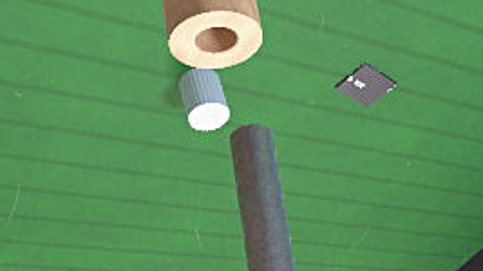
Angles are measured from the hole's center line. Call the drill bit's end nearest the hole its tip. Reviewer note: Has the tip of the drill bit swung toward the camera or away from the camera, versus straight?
The tip has swung 7° away from the camera.
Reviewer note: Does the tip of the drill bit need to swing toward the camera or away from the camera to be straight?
The tip needs to swing 7° toward the camera.
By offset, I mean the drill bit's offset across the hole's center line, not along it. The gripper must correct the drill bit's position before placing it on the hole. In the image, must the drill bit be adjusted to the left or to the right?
To the left
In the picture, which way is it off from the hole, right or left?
right
